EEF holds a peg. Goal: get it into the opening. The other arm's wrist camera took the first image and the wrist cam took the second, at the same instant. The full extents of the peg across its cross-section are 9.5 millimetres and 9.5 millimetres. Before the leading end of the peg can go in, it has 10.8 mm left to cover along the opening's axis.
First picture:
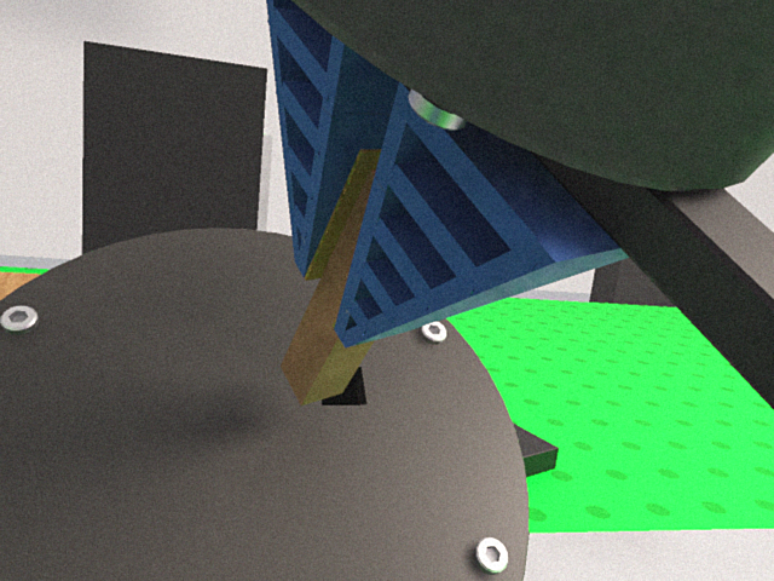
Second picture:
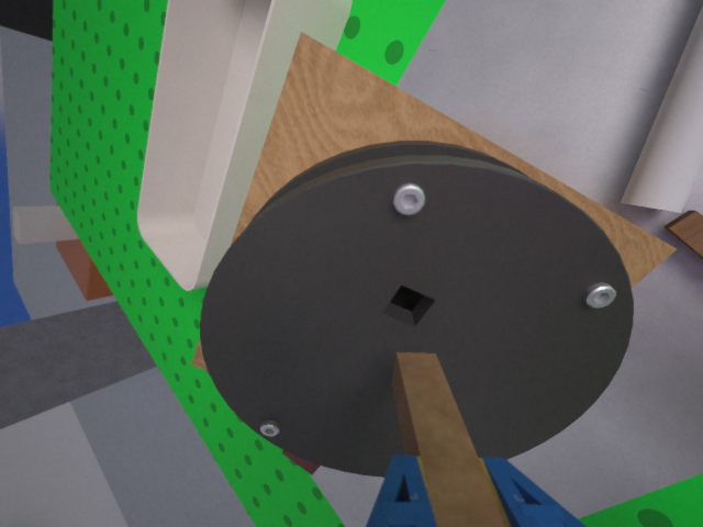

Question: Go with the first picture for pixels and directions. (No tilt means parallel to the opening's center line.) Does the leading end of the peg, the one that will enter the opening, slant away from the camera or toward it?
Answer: toward
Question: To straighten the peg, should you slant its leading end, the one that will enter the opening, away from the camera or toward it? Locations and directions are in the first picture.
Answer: away
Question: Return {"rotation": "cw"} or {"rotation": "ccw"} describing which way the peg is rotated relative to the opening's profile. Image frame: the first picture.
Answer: {"rotation": "ccw"}
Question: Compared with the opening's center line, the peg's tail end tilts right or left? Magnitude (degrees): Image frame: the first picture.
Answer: right, 7°
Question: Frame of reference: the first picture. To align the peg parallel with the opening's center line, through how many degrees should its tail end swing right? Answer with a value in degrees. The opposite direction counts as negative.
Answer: -7
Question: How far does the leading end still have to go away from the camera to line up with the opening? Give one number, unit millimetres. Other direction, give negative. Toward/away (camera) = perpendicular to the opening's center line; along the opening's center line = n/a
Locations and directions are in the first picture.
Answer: 8.3
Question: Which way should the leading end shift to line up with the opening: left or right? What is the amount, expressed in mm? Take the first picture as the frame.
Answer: right, 6.5 mm
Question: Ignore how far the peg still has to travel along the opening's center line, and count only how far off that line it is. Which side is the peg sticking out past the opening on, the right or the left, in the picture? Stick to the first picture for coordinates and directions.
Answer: left
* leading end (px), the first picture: [311, 379]
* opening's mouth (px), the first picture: [342, 385]
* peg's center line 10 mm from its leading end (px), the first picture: [327, 350]
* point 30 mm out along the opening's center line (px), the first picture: [374, 298]
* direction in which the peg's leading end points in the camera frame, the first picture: [-0.38, 0.65, 0.66]
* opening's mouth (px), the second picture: [408, 306]
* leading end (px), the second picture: [413, 368]
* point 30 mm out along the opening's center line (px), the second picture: [429, 413]
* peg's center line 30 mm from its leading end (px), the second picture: [451, 501]
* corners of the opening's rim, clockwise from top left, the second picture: [401, 284], [435, 300], [414, 326], [381, 313]
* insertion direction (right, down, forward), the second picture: [0.04, -0.50, 0.86]
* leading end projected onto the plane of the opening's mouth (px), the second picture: [408, 337]
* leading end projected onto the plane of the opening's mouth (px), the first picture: [303, 407]
